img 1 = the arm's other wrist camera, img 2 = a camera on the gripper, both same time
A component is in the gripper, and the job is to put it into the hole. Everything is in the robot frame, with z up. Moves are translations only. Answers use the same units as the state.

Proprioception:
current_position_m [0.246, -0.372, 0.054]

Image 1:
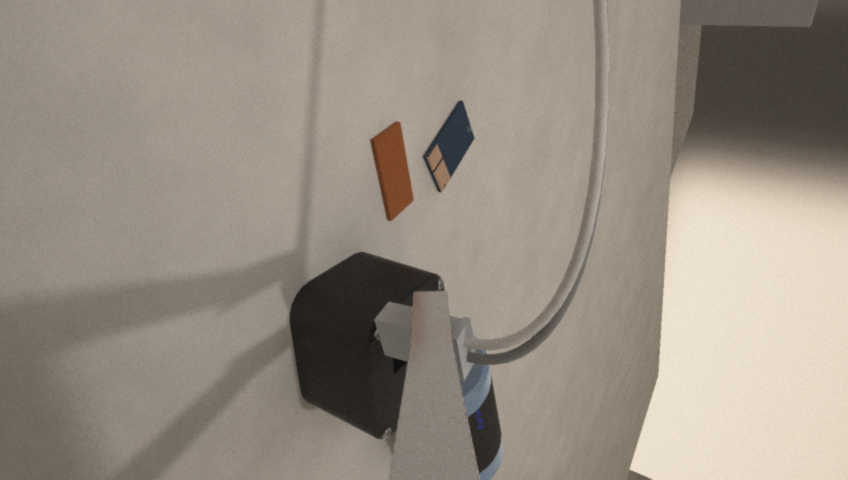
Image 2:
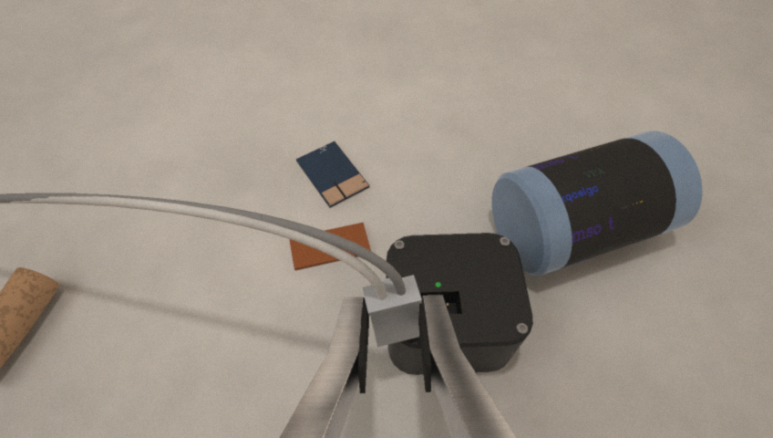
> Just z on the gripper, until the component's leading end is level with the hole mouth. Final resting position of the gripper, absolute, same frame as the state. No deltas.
[0.246, -0.372, 0.051]
